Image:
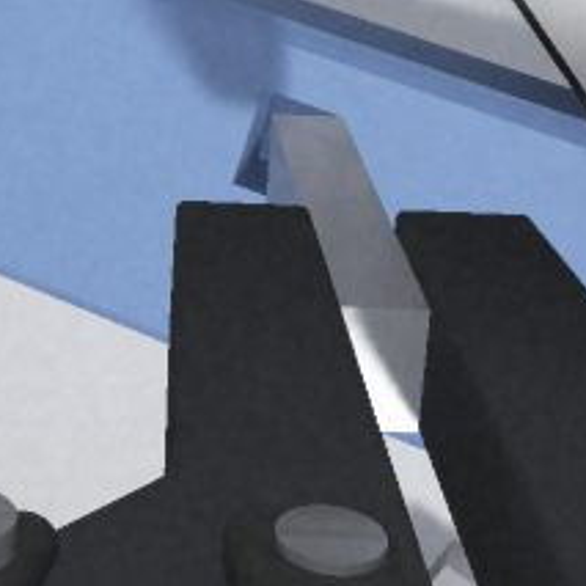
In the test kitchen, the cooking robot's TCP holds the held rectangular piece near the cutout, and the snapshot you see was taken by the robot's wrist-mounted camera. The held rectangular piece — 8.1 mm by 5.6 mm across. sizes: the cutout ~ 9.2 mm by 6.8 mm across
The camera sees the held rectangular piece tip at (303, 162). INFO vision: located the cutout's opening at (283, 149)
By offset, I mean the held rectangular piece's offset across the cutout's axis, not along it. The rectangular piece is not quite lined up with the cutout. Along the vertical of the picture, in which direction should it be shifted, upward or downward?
Downward

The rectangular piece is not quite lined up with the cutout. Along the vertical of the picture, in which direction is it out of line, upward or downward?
Upward

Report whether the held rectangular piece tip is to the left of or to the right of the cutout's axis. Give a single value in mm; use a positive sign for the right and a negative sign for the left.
3.7

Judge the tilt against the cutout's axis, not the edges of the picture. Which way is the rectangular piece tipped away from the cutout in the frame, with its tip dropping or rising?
rising

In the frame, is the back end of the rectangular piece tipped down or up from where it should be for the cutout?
down

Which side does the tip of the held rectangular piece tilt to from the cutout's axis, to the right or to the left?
Left

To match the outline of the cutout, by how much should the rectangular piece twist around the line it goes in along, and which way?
Clockwise, 13°.

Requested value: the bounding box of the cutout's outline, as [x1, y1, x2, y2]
[232, 88, 337, 210]

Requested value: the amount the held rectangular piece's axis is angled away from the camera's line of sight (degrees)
20

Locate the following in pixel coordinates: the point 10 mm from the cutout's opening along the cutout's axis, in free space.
(258, 178)

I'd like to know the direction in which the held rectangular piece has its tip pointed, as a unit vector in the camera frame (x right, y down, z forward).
[0.09, -0.29, 0.95]

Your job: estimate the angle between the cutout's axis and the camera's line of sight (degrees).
18

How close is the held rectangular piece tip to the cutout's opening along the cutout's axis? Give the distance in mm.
9.7 mm

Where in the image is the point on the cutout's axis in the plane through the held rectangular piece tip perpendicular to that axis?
(258, 177)

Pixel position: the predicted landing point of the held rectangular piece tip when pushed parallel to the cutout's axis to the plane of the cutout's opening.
(326, 135)

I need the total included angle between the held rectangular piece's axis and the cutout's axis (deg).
19

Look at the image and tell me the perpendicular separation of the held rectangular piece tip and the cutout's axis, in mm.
4.0
